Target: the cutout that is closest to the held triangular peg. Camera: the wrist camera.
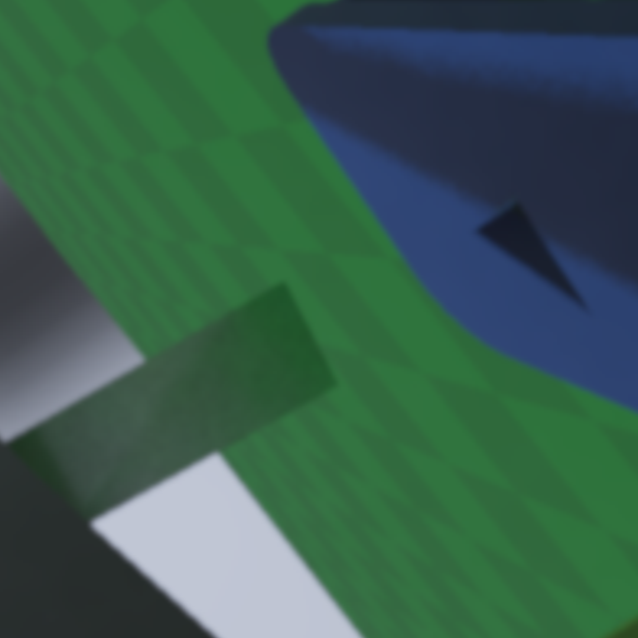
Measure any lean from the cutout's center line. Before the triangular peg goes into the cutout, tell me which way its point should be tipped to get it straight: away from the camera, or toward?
Toward
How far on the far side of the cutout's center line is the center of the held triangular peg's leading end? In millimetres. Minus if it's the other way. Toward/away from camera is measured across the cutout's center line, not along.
-1.3
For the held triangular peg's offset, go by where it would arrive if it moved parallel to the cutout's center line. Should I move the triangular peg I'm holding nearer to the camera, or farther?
I should move it farther.
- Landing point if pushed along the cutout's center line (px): [478, 193]
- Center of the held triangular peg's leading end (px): [293, 321]
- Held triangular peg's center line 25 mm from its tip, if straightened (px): [80, 468]
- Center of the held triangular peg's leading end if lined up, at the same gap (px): [336, 374]
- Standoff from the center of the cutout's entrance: 20.5 mm
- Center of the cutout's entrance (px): [523, 247]
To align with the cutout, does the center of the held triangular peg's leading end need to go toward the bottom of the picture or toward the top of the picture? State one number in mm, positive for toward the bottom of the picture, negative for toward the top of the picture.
6.3
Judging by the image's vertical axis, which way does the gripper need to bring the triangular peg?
Down
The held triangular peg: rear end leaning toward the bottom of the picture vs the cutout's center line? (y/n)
No
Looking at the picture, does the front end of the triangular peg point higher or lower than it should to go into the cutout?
lower
